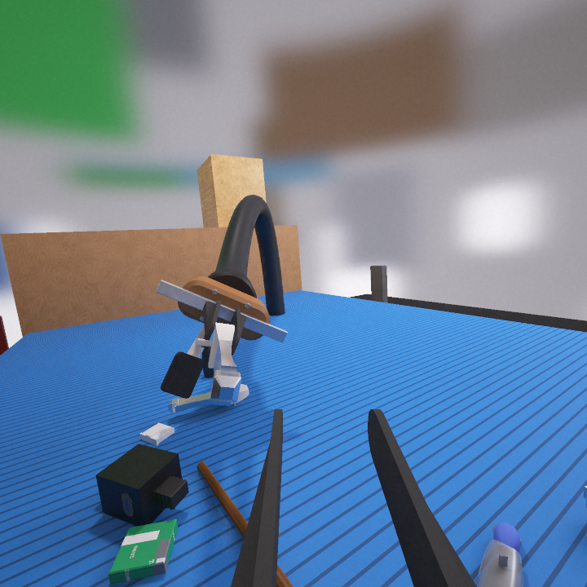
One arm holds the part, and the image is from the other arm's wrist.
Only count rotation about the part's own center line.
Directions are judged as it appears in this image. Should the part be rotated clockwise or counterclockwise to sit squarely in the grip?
Clockwise
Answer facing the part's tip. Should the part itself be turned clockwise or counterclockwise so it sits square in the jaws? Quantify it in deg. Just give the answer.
Clockwise, 13 degrees
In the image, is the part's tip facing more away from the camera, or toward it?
Toward
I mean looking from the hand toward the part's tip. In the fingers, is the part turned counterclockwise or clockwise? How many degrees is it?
Clockwise, 13 degrees
